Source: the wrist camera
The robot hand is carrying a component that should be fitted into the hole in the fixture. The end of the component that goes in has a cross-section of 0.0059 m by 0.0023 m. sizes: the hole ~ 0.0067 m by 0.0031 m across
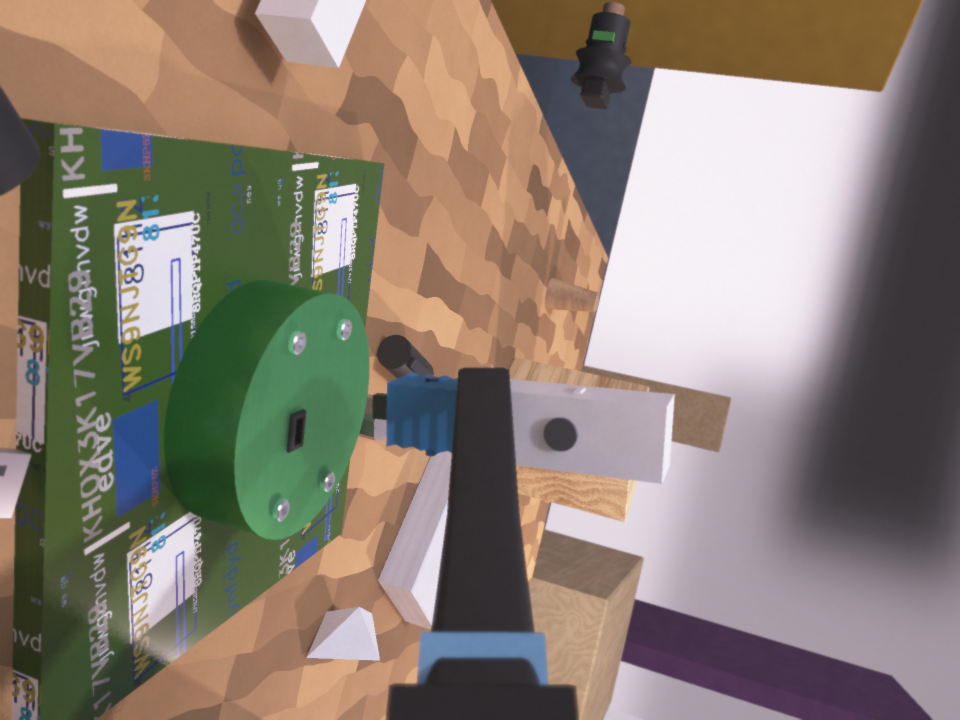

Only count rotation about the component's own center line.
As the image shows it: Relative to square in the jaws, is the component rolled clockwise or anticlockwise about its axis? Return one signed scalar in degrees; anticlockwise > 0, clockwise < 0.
-26
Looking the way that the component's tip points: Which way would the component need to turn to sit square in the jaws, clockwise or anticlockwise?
Anticlockwise
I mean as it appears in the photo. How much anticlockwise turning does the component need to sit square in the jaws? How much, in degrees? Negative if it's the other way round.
26
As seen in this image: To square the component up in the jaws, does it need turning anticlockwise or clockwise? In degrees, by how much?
26° anticlockwise
